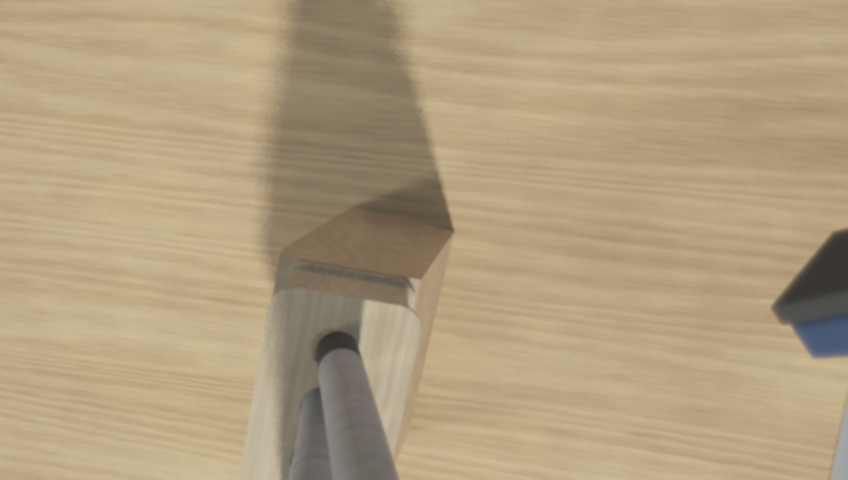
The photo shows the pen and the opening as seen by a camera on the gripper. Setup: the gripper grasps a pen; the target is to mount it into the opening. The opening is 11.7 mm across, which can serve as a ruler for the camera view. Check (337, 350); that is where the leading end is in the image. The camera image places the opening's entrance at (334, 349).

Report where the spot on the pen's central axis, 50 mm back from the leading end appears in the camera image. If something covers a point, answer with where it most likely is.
(358, 445)

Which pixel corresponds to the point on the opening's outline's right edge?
(357, 350)

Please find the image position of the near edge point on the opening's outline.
(335, 327)

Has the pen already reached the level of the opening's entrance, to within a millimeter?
Yes

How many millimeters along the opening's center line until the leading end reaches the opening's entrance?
0.7 mm

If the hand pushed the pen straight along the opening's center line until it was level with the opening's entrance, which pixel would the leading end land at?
(337, 349)

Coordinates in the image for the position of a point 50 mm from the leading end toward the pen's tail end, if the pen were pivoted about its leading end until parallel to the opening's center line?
(329, 461)

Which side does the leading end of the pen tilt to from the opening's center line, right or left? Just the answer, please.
Left

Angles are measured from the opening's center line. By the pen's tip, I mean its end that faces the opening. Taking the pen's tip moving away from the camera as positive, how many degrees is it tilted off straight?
3.8°

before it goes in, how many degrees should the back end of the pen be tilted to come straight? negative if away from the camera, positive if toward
-3.8°

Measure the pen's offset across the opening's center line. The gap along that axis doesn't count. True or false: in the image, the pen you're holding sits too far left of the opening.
False

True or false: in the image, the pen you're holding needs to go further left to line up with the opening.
True
